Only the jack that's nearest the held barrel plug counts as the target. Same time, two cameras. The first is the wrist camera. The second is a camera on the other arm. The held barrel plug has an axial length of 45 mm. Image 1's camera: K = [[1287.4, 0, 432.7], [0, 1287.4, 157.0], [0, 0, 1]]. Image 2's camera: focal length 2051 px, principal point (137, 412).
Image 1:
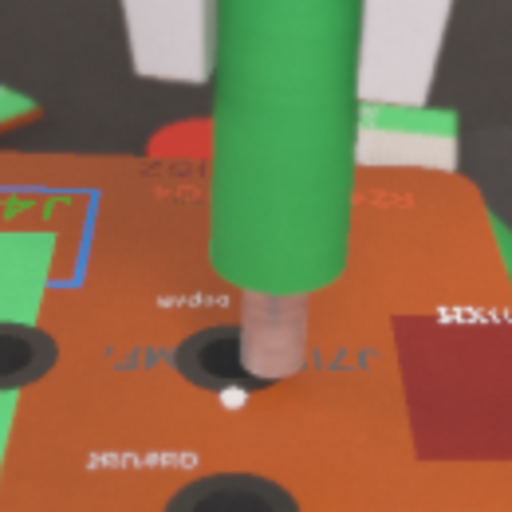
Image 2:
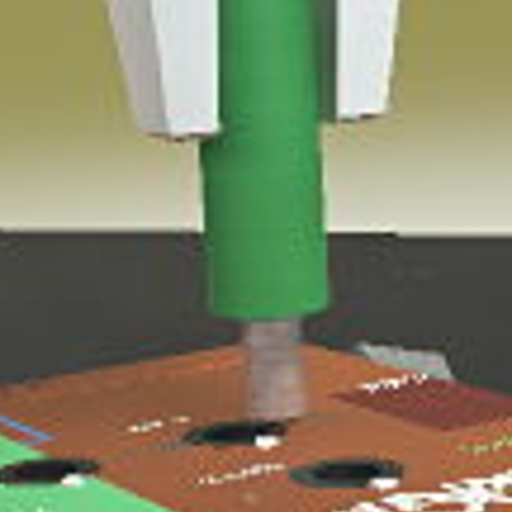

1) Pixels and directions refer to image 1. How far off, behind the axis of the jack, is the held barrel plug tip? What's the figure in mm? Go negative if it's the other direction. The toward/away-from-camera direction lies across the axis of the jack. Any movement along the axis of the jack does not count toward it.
-2
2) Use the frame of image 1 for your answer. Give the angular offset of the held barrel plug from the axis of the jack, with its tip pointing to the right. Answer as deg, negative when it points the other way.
0.1
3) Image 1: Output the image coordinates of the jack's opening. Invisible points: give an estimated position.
(233, 358)
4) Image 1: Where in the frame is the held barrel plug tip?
(272, 365)
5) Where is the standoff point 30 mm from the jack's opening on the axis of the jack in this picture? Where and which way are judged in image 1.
(248, 38)
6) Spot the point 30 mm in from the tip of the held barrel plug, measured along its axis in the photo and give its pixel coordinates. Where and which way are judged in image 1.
(291, 41)
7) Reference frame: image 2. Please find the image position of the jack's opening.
(235, 433)
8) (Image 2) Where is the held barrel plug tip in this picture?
(277, 420)
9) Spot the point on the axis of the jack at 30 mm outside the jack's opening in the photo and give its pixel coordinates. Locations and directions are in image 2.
(212, 117)
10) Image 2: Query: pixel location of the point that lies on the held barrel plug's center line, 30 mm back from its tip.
(256, 102)
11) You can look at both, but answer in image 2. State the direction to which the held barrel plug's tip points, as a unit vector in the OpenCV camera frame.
[0.08, 0.97, 0.23]
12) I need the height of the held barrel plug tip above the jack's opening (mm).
1 mm
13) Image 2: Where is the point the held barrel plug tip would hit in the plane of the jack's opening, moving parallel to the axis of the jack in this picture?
(277, 432)
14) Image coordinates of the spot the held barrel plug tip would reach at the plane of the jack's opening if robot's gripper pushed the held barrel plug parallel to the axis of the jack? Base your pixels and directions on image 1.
(271, 375)
